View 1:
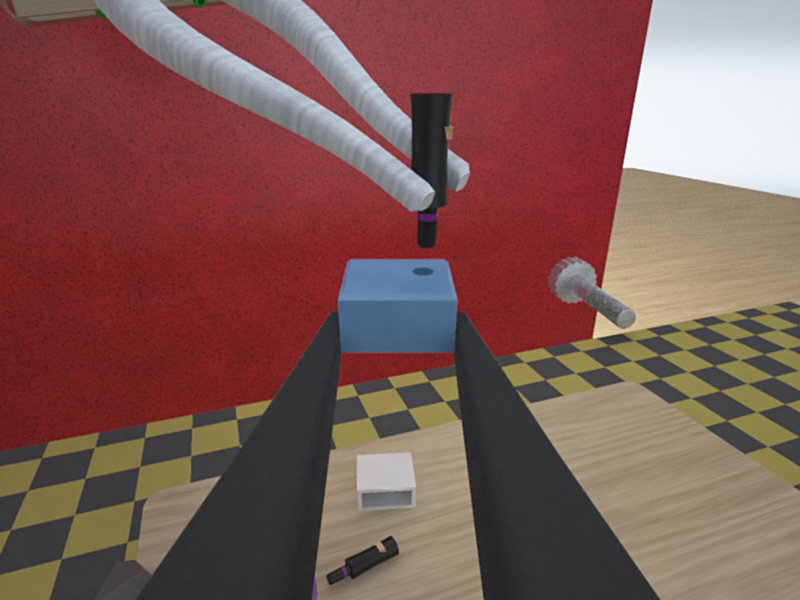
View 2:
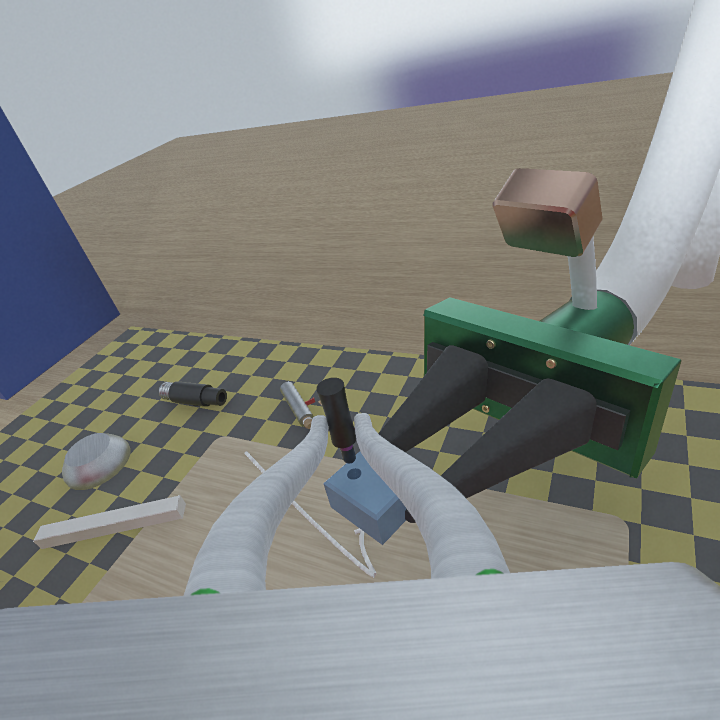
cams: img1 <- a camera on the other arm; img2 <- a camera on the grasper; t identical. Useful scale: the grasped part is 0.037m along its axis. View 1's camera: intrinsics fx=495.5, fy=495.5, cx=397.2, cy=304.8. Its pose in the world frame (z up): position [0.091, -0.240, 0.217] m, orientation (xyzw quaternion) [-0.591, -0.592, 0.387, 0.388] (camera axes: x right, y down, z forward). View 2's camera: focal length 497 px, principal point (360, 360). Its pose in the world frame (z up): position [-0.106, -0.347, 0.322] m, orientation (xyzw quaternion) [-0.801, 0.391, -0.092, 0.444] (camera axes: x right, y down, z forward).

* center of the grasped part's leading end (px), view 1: (426, 245)
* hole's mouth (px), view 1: (422, 271)
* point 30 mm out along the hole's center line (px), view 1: (425, 156)
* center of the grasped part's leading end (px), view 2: (350, 459)
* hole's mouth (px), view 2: (354, 473)
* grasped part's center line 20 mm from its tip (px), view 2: (339, 421)
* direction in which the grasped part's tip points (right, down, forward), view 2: [0.18, 0.81, 0.57]
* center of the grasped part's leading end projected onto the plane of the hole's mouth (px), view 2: (353, 472)
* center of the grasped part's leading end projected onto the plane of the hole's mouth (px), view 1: (425, 271)
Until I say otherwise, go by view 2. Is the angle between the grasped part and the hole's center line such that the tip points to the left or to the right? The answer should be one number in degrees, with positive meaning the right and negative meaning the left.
0
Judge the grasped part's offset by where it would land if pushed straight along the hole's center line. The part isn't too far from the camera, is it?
Yes, it is.
